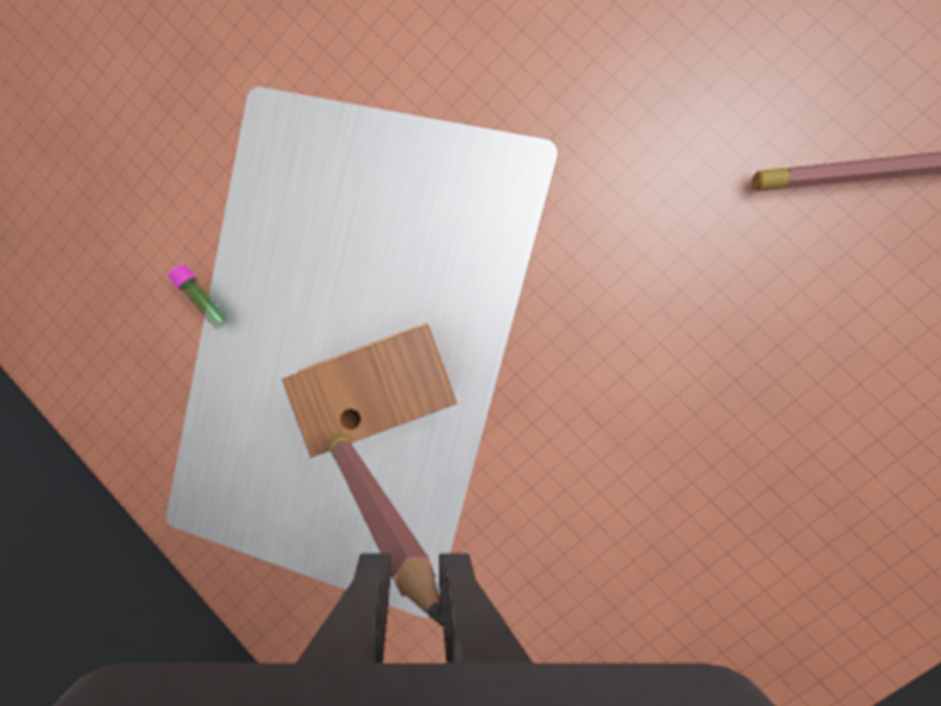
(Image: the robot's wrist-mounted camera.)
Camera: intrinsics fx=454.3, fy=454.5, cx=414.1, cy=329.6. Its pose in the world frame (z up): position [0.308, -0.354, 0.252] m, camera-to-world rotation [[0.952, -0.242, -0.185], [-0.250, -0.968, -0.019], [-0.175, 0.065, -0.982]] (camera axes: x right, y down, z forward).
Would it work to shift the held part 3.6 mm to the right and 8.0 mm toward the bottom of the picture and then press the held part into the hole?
No. That move goes the wrong way. Tilt the held part's back end 18° to the left, pivoting on its leading end. Shift the held part 3.6 mm to the right and 8.0 mm toward the top of the picture. Then slide it straight in.

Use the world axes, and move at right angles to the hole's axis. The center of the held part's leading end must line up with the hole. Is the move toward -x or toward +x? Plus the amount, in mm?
5.3 mm +x

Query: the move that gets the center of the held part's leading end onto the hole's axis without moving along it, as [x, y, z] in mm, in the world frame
[5.3, 6.8, -1.1]

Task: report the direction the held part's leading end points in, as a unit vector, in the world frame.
[-0.47, 0.08, -0.88]

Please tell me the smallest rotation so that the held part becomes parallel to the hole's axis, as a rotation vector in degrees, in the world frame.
[-6, -17, 1]

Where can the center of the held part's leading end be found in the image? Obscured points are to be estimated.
[338, 442]

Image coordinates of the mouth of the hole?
[350, 419]

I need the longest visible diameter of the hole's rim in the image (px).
22

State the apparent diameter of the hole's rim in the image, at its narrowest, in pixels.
22

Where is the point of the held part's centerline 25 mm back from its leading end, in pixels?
[346, 457]

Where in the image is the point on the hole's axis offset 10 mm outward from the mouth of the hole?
[347, 422]

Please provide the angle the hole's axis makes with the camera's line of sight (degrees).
14

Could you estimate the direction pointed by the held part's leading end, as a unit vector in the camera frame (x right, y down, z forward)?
[-0.31, -0.02, 0.95]

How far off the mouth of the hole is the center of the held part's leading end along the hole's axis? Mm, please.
Hard to tell from nearly end-on: probably 0 to 24 mm. A side view would help.

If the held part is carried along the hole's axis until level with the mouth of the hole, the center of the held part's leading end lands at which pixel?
[343, 433]

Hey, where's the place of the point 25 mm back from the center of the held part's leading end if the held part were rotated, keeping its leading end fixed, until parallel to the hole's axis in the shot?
[328, 456]
